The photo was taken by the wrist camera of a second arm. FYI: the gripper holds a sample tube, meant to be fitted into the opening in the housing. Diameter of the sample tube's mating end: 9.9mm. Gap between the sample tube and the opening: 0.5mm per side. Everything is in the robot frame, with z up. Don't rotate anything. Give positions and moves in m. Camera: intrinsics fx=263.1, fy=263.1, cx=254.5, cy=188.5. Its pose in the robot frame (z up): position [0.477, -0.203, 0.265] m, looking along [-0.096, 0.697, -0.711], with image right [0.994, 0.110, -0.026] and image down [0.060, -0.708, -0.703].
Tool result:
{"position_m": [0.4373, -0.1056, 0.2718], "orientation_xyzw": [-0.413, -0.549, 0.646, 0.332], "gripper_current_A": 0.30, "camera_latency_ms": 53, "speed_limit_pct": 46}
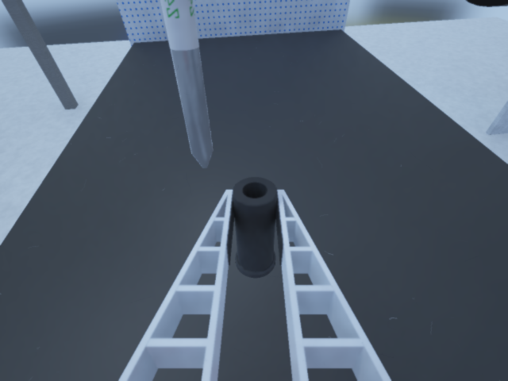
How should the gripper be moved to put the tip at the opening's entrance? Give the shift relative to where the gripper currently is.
[0.0255, -0.0134, -0.0001]
